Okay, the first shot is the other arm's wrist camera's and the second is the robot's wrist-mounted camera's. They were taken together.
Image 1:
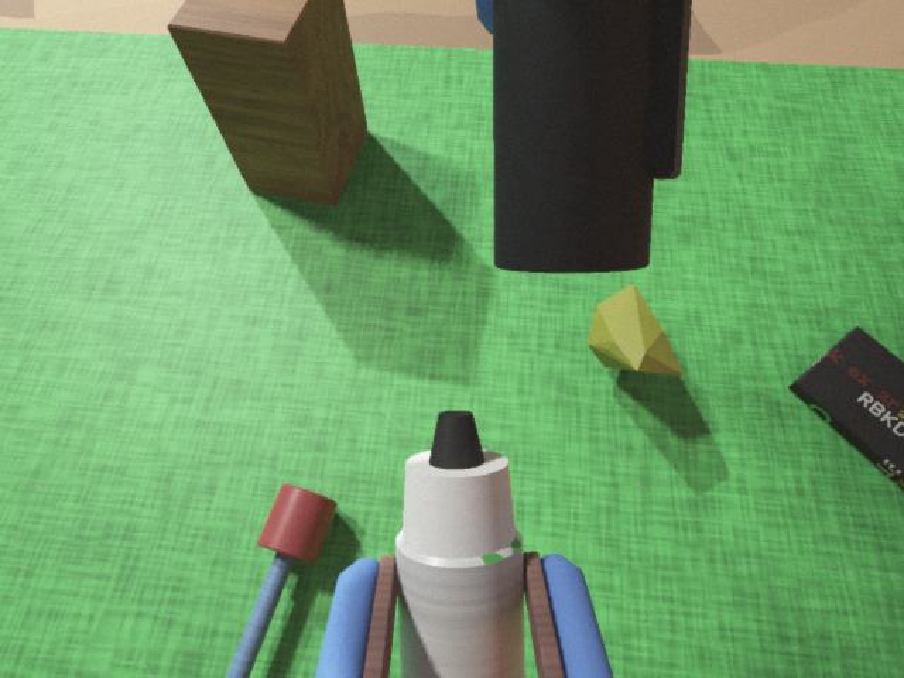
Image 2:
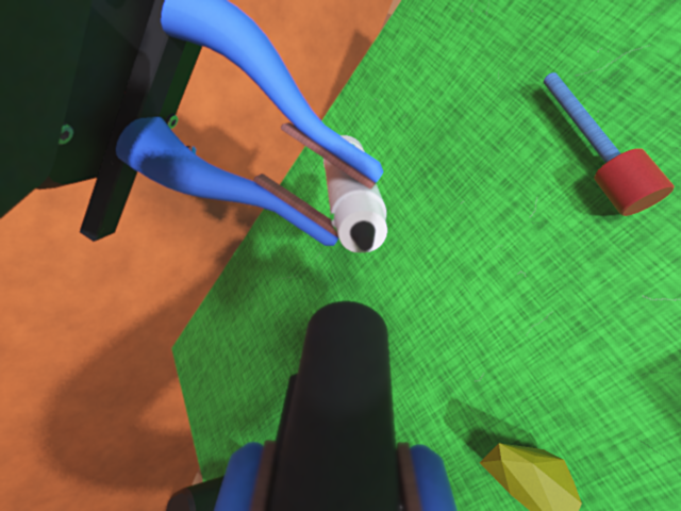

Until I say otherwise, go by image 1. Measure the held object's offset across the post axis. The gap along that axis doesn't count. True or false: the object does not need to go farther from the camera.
True
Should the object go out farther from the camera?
No
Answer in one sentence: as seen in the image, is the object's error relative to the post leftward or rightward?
Its error is rightward.
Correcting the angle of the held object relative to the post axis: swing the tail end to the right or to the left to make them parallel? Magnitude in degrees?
left, 1°
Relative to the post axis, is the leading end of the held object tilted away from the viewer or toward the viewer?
away
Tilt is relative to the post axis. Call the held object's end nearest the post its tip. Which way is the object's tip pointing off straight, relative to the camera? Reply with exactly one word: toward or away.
away
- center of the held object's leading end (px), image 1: (569, 266)
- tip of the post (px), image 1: (455, 413)
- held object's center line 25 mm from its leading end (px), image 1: (575, 14)
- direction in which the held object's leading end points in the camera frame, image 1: [0.02, 0.98, 0.20]
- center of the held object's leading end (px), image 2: (347, 333)
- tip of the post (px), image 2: (365, 243)
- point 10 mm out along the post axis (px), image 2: (372, 269)
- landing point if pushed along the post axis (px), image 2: (341, 288)
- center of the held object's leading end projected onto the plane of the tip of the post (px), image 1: (571, 407)
